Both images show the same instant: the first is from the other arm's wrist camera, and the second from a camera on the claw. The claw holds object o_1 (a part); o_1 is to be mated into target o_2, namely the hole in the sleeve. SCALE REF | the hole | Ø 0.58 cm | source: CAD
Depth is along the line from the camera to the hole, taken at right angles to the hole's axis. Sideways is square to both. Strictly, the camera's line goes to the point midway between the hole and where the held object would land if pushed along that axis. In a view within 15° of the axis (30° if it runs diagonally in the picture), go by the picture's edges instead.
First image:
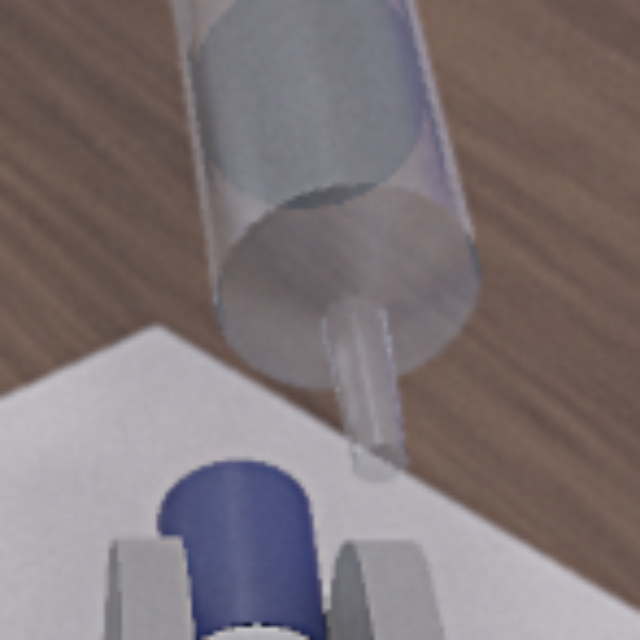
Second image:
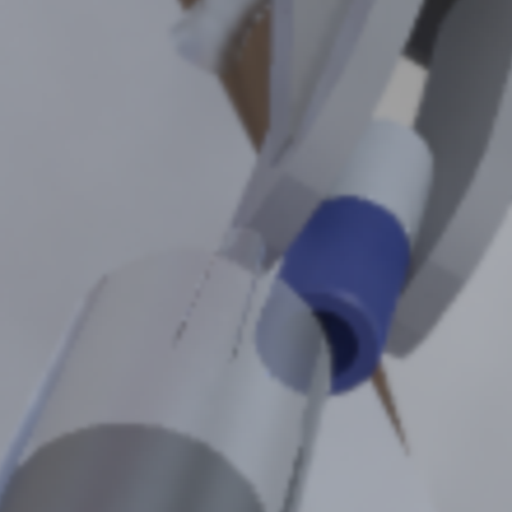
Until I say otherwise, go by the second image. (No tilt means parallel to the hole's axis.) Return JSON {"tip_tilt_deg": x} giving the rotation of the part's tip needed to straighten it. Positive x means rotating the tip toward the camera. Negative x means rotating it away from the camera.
{"tip_tilt_deg": 2}
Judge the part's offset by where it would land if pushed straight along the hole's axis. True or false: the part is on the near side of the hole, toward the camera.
True
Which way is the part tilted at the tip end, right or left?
Left
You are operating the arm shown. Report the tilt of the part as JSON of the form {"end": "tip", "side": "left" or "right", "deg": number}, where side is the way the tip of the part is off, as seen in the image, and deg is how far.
{"end": "tip", "side": "left", "deg": 2}
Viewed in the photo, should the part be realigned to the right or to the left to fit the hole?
Right
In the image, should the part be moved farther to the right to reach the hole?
Yes
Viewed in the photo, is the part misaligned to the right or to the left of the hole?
Left
